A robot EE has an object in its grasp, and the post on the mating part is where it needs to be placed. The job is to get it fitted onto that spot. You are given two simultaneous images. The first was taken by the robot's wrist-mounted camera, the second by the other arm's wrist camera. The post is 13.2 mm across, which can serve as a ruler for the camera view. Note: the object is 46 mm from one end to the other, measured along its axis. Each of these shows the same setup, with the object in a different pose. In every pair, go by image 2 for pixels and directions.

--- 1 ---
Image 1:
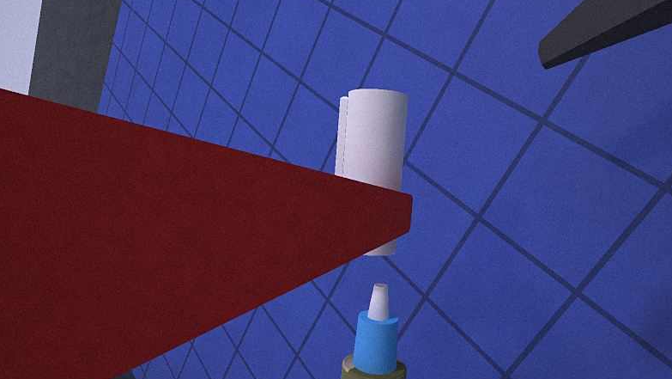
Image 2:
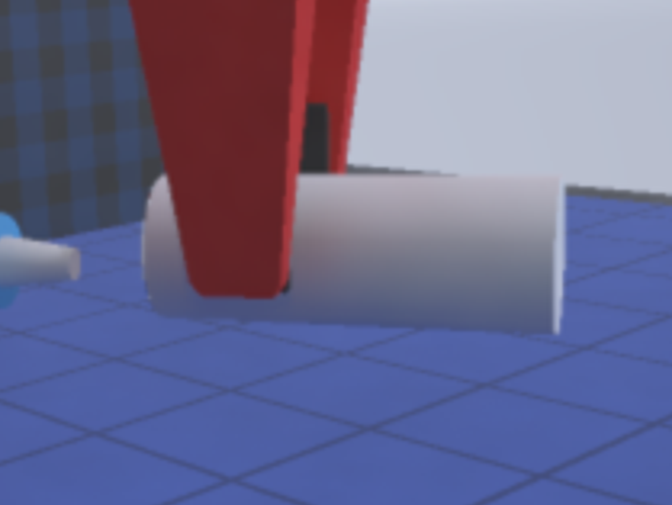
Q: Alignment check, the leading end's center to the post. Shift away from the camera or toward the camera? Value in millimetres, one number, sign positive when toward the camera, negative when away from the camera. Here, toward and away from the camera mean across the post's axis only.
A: +5.0

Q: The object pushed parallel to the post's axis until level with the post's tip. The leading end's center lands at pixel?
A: (90, 244)

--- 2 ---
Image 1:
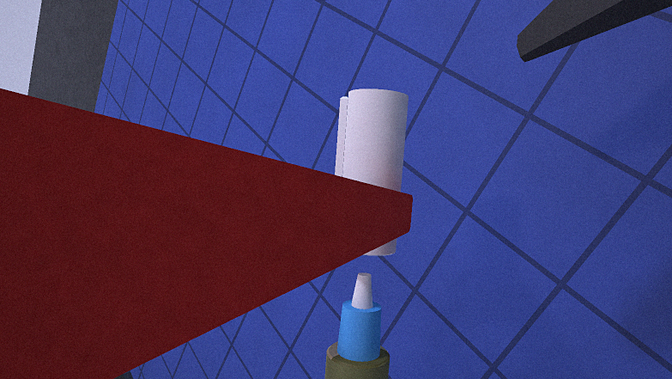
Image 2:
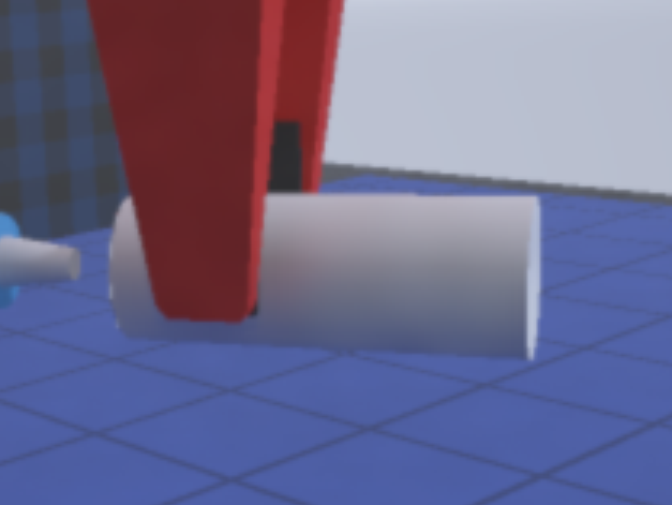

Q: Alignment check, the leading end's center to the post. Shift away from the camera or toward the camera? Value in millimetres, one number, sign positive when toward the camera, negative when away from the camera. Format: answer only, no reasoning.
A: 0.0

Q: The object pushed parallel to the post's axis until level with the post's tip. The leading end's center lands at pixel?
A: (75, 264)
